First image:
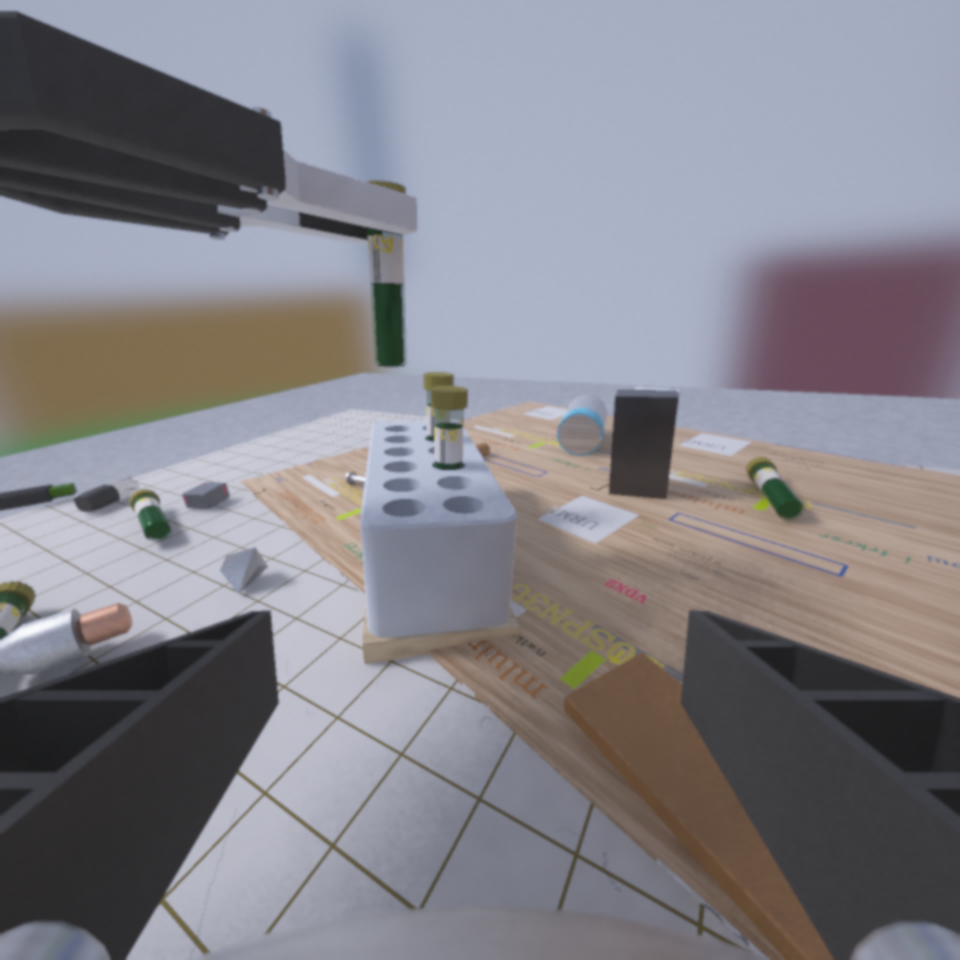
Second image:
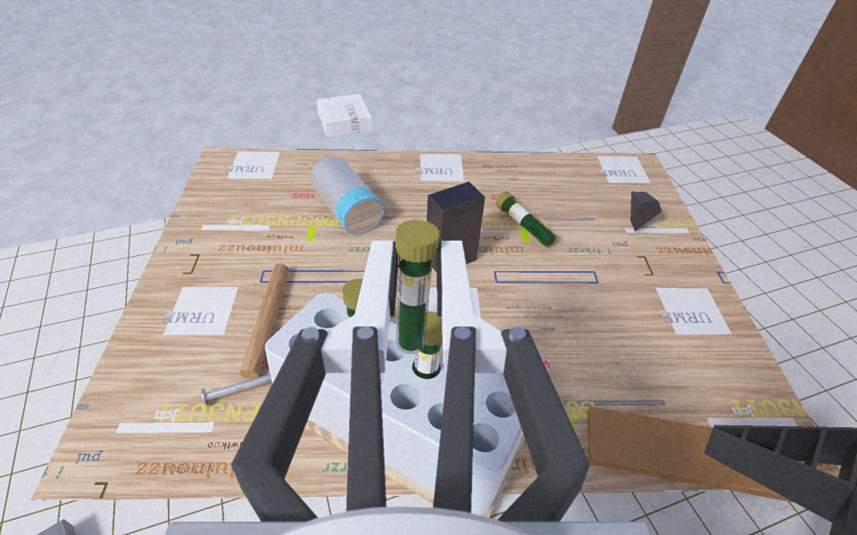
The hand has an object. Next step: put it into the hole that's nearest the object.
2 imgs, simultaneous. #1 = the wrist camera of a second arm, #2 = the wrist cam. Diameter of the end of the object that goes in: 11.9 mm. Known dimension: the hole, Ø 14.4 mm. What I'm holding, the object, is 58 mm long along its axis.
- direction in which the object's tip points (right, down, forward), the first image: [-0.03, 0.93, 0.36]
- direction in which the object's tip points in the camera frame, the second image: [-0.07, 0.75, 0.66]
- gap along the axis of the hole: 41 mm
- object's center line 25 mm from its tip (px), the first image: [387, 293]

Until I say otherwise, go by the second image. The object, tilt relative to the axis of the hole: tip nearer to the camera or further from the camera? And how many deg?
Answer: 0°
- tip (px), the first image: [391, 365]
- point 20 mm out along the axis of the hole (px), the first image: [399, 419]
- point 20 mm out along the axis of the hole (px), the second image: [407, 370]

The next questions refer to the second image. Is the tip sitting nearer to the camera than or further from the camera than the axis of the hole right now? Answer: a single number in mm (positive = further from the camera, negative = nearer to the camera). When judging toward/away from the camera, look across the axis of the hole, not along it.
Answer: -3
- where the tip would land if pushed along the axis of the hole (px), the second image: [405, 401]

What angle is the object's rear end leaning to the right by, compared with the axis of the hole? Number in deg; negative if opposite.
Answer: -1
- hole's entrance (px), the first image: [400, 466]
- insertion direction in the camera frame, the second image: [-0.08, 0.75, 0.66]
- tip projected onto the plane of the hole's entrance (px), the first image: [394, 468]
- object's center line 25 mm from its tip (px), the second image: [413, 300]
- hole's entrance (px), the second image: [405, 396]
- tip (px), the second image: [410, 343]
